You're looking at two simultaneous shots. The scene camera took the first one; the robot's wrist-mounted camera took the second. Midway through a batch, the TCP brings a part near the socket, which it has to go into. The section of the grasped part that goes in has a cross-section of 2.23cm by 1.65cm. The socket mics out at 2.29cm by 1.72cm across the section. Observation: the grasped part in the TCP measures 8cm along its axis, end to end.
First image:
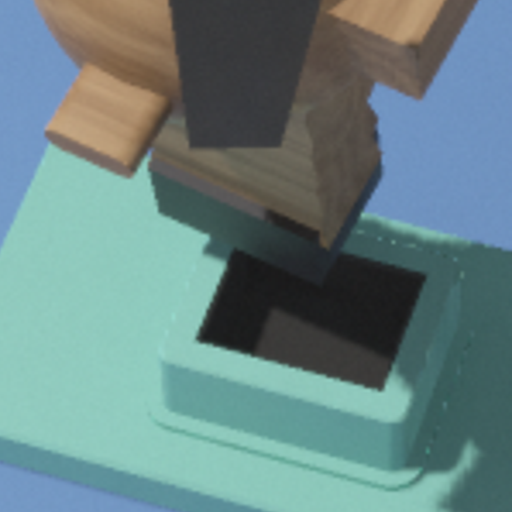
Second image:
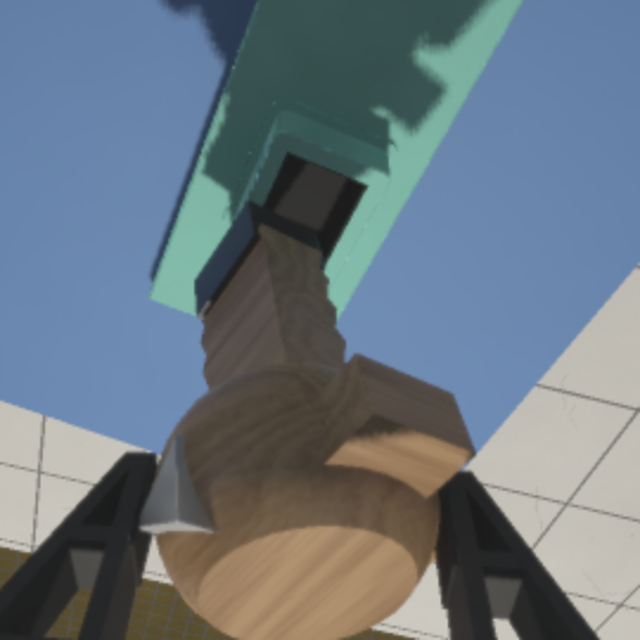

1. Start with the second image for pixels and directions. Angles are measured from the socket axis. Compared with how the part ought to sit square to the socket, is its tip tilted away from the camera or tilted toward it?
Toward it
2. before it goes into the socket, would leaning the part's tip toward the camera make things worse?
yes
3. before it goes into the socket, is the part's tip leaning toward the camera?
yes
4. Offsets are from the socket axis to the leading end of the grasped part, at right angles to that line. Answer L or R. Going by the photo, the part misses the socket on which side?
L
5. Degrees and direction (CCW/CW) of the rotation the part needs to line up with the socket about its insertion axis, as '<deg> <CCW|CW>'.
10 CCW
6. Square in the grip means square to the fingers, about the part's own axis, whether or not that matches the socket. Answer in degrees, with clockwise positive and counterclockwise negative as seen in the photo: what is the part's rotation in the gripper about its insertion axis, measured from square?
+32°
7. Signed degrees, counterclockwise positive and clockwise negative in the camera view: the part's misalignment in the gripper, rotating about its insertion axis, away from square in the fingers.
-32°
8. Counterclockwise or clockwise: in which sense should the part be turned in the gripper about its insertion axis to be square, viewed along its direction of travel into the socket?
Counterclockwise
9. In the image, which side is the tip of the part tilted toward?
Left
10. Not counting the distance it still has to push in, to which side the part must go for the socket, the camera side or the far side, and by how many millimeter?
To the camera side, 5 mm.
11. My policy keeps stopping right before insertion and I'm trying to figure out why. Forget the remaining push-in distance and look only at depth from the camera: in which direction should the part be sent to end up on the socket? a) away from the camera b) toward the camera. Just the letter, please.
b
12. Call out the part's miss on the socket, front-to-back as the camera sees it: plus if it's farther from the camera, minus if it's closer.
+5 mm
